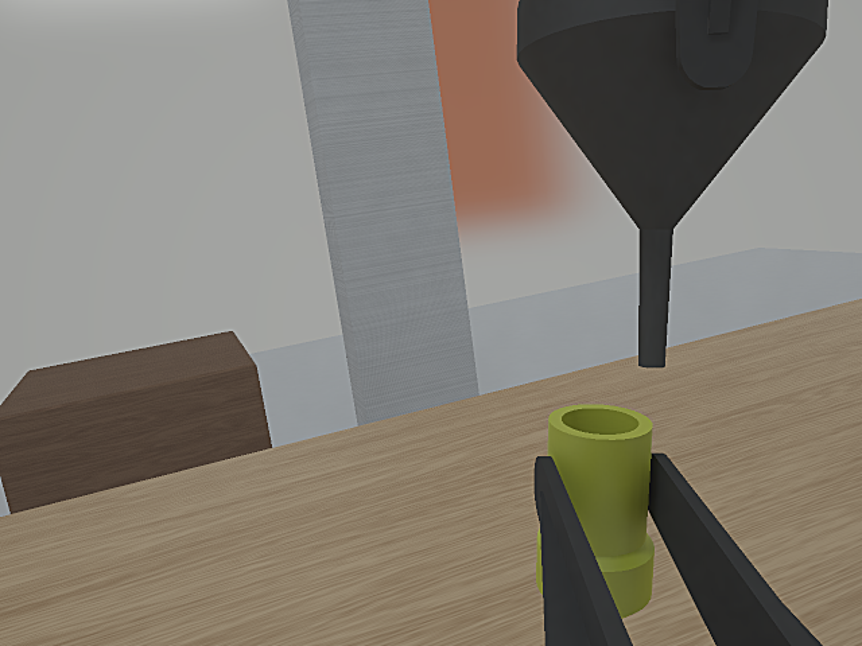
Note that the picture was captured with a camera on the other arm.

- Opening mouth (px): (599, 420)
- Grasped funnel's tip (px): (651, 366)
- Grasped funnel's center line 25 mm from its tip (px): (655, 244)
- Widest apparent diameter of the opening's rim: 77 px
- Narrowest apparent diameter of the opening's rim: 26 px
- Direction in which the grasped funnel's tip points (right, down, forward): [0.00, 0.99, 0.11]
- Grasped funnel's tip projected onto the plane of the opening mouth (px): (651, 375)

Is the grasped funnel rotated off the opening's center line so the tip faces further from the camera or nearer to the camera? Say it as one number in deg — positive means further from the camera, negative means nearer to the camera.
-6

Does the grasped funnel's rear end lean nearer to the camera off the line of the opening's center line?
No

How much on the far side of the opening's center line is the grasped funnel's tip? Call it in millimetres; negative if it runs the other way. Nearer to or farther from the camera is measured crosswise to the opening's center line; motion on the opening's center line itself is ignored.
+30

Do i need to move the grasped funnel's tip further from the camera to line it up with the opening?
No
